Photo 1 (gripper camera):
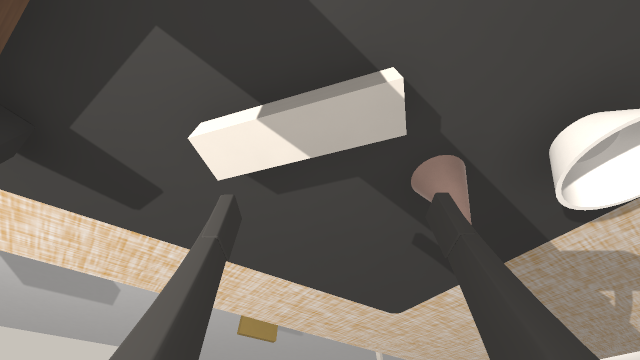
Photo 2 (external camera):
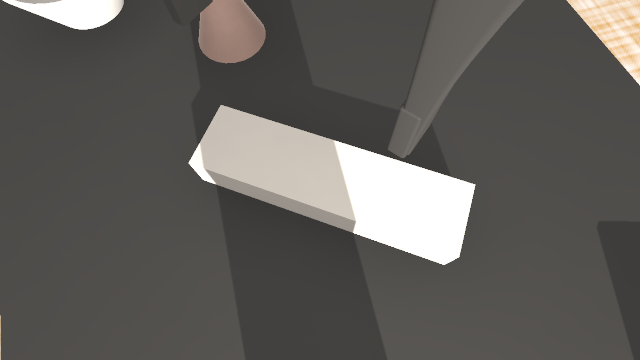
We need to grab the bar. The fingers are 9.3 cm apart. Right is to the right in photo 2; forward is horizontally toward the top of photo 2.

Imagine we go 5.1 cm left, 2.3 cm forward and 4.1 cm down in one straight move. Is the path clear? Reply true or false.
true
